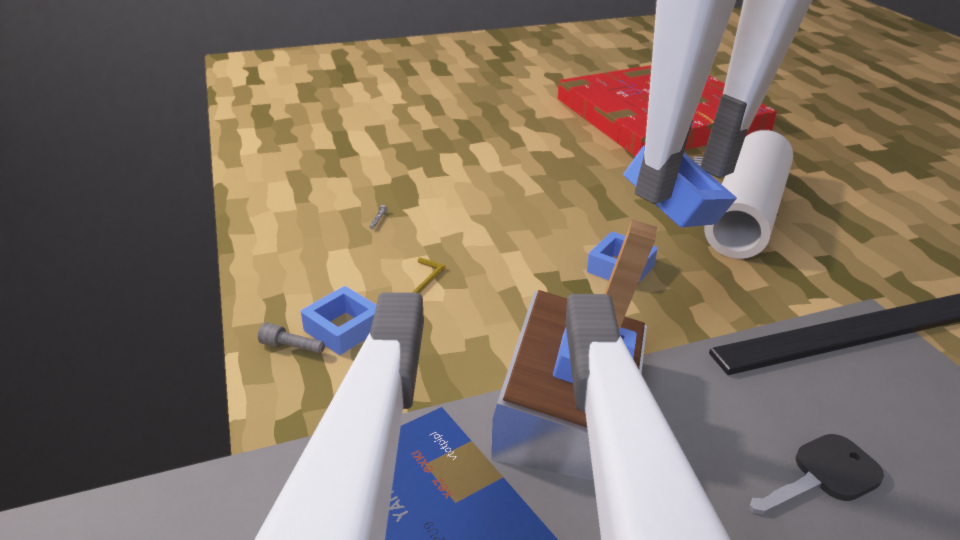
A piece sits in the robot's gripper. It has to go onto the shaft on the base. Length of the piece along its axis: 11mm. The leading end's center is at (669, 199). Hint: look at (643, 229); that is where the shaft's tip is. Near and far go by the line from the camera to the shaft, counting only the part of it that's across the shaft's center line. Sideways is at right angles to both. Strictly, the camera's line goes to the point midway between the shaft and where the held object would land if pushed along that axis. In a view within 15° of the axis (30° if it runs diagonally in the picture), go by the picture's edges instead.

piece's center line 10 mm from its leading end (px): (688, 176)
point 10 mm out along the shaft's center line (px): (652, 205)
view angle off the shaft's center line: 60°
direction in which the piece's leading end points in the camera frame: [-0.48, 0.73, 0.48]
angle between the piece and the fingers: 22°
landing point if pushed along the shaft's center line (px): (657, 231)

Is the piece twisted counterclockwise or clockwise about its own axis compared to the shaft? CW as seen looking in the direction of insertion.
clockwise

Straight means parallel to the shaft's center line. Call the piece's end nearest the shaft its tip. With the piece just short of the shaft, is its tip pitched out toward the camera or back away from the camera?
Out toward the camera

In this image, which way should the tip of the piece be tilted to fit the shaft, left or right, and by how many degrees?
Right, 15 degrees

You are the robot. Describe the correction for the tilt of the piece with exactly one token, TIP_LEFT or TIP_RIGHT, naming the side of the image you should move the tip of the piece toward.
TIP_RIGHT

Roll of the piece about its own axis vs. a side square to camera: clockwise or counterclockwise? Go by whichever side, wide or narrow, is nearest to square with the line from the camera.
clockwise

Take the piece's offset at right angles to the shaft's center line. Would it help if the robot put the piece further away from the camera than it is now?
No
